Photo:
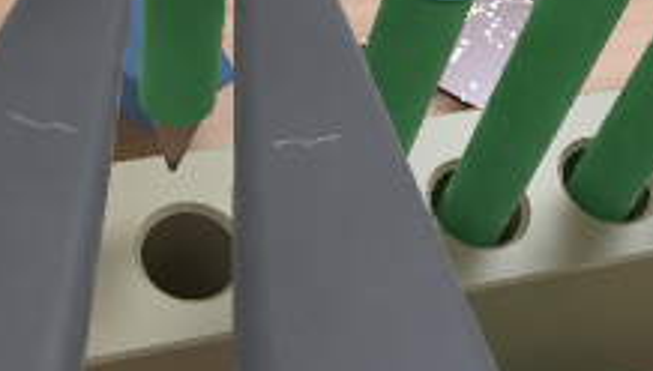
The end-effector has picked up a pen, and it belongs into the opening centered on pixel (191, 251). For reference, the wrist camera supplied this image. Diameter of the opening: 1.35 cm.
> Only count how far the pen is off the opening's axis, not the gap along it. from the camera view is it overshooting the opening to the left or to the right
to the left
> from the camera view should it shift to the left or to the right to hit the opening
to the right
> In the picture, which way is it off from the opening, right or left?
left
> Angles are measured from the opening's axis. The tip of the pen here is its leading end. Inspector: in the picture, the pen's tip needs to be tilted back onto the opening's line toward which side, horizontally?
Left
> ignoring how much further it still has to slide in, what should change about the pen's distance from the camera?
make it closer
